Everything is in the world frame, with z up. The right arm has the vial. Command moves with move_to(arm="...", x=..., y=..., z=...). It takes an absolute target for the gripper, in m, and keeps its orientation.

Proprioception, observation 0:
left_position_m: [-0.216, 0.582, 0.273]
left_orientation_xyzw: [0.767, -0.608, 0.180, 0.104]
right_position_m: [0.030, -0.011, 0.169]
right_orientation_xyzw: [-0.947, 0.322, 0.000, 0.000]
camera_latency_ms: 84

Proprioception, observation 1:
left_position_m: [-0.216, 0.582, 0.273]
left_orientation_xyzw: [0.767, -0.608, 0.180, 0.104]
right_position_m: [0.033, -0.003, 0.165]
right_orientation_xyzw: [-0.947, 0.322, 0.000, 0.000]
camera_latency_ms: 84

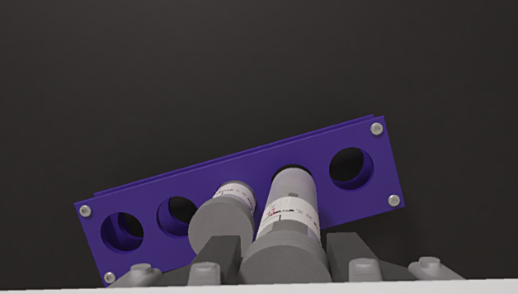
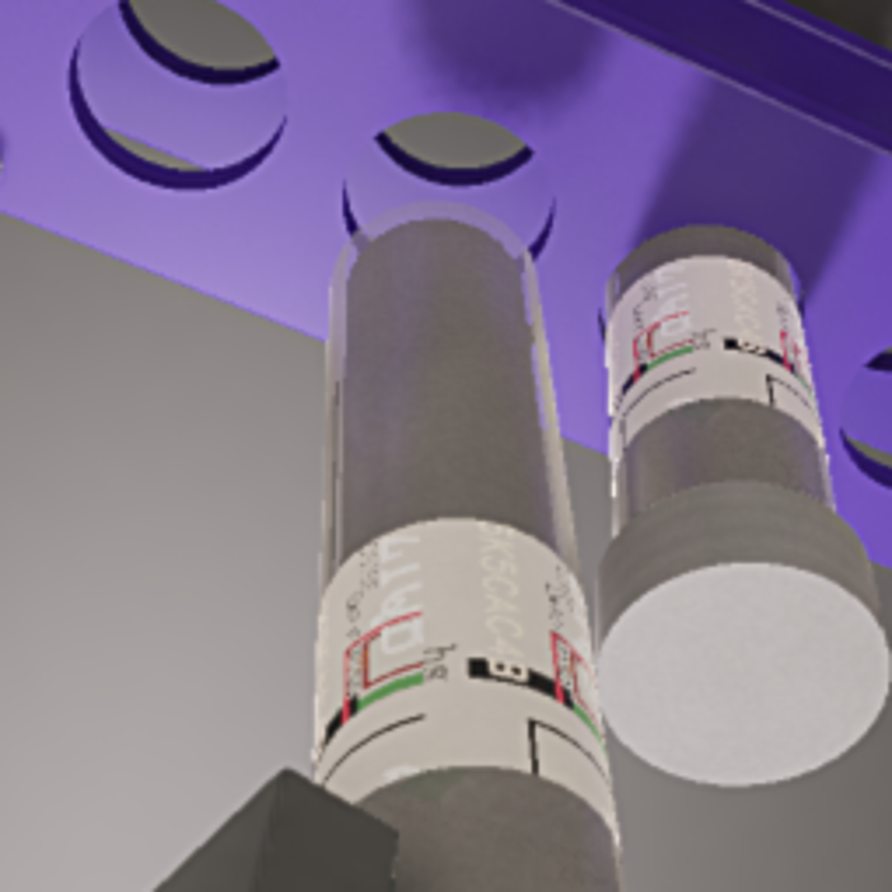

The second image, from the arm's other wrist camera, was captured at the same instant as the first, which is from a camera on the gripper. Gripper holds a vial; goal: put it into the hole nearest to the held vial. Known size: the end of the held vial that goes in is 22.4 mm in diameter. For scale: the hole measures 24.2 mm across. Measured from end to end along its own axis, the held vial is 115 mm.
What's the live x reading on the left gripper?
-0.216 m

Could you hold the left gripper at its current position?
move_to(arm="left", x=-0.216, y=0.582, z=0.273)

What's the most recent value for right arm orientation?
[-0.947, 0.322, 0.000, 0.000]
